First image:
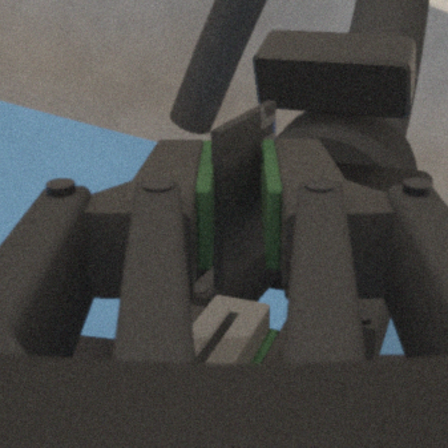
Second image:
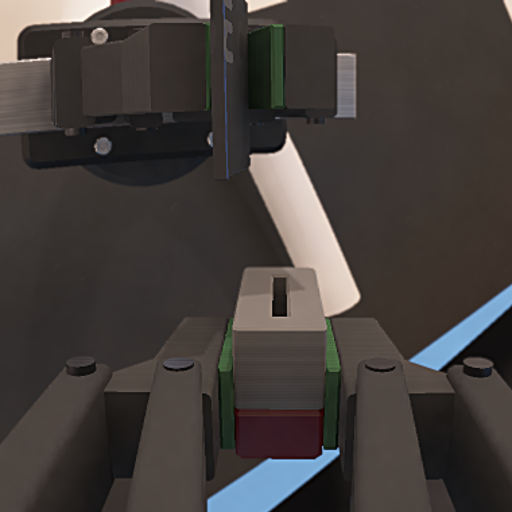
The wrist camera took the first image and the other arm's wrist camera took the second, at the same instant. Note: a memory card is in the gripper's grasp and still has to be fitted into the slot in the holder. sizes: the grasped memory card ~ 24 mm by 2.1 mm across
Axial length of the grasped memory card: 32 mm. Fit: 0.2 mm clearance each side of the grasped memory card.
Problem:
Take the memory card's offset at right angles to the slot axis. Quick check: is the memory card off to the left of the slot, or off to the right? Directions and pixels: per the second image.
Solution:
It's off to the left.
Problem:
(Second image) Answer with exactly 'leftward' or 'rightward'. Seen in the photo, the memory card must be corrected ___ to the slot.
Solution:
rightward
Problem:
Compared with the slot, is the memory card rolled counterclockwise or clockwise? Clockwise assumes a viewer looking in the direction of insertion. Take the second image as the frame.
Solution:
clockwise
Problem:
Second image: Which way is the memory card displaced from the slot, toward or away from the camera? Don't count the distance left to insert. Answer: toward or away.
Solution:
away
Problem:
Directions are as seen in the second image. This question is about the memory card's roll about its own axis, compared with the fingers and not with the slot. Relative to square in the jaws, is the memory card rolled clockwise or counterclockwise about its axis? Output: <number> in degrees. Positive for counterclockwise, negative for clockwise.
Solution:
-26
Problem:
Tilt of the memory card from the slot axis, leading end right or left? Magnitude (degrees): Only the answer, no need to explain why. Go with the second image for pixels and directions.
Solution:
right, 1 degree
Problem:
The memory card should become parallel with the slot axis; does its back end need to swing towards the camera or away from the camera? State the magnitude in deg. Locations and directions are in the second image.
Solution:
towards, 1 degree
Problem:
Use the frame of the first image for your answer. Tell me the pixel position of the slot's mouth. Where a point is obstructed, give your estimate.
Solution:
(216, 336)
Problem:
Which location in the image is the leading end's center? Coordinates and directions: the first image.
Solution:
(245, 264)
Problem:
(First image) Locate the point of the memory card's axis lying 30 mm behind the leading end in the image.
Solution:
(246, 124)
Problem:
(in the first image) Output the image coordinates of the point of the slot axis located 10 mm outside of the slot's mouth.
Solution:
(215, 299)
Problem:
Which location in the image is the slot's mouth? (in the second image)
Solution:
(279, 293)
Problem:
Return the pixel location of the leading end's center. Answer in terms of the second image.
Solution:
(233, 172)
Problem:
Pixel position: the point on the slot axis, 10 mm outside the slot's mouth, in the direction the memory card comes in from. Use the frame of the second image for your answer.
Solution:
(279, 238)
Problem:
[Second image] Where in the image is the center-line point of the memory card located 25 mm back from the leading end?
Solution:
(231, 30)
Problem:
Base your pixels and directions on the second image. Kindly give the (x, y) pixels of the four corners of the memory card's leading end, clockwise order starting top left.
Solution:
(213, 180), (239, 166), (250, 166), (226, 180)
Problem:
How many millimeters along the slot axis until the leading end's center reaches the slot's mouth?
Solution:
21.3 mm
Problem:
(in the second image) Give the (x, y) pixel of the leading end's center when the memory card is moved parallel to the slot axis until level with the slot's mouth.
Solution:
(235, 289)
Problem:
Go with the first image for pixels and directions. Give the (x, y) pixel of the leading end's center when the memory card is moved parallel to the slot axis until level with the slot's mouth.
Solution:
(246, 348)
